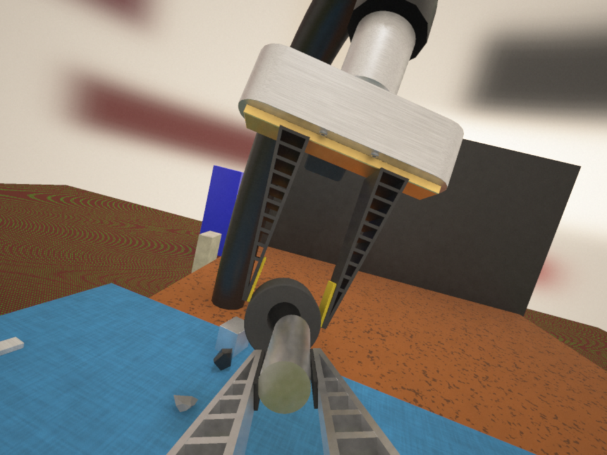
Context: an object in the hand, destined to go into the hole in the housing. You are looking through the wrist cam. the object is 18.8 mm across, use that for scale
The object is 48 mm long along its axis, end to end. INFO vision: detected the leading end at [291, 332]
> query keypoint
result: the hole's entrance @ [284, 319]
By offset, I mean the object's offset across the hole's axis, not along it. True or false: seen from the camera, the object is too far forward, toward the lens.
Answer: False
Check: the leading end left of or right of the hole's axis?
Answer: Right
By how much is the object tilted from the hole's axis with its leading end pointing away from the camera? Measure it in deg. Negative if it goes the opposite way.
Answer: -1
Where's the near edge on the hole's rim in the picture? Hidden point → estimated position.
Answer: [281, 302]
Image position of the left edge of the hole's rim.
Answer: [267, 321]
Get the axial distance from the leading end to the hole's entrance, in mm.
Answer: 14.4 mm
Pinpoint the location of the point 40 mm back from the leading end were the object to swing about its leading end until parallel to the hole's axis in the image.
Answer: [298, 372]
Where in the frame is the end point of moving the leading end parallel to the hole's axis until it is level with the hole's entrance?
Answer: [290, 323]
